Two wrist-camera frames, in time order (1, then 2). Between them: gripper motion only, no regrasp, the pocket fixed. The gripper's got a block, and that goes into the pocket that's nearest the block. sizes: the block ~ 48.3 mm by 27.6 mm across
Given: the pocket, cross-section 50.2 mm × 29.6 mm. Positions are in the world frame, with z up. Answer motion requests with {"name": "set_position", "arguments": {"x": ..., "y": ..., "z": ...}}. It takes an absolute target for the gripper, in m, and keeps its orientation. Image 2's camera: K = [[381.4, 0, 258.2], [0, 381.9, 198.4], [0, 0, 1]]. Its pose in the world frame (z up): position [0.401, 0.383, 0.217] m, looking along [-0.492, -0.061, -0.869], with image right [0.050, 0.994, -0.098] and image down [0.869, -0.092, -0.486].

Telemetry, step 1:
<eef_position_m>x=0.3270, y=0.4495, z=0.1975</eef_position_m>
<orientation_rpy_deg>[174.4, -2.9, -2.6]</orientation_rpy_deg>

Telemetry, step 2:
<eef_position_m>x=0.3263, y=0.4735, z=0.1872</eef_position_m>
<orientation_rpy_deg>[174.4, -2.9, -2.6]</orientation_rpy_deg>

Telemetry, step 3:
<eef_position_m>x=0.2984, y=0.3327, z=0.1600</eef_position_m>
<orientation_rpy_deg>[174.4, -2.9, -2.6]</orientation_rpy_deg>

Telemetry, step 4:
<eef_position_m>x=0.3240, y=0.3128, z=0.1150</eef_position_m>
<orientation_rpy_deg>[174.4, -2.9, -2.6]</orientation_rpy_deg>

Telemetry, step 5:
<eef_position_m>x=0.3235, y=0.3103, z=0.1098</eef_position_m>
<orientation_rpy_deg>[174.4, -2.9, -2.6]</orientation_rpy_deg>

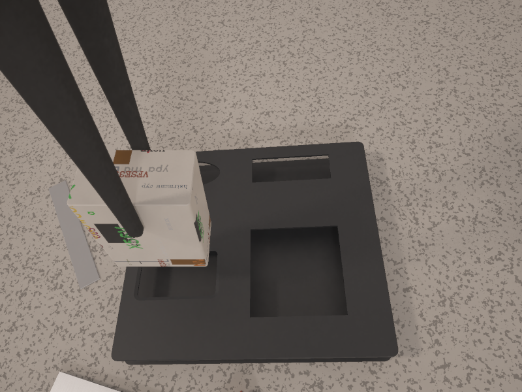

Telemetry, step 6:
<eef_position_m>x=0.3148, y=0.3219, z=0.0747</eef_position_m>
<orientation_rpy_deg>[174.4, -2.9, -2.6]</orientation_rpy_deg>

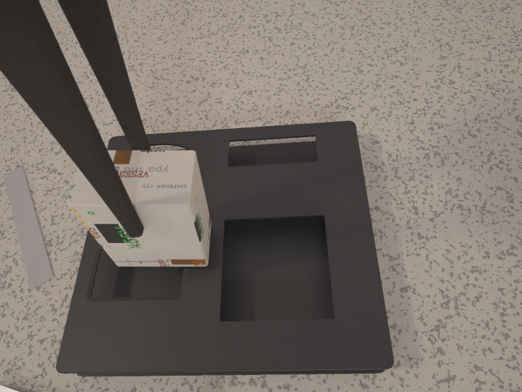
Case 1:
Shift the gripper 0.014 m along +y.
{"name": "set_position", "arguments": {"x": 0.3148, "y": 0.3359, "z": 0.0747}}
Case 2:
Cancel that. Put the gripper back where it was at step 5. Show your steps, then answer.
Now at x=0.3148, y=0.3219, z=0.0747
Move by x=0.0087, y=-0.0116, z=0.0351
x: 0.3148 + 0.0087 = 0.3235
y: 0.3219 - 0.0116 = 0.3103
z: 0.0747 + 0.0351 = 0.1098
Final answer: {"name": "set_position", "arguments": {"x": 0.3235, "y": 0.3103, "z": 0.1098}}
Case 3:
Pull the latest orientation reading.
[174.4, -2.9, -2.6]
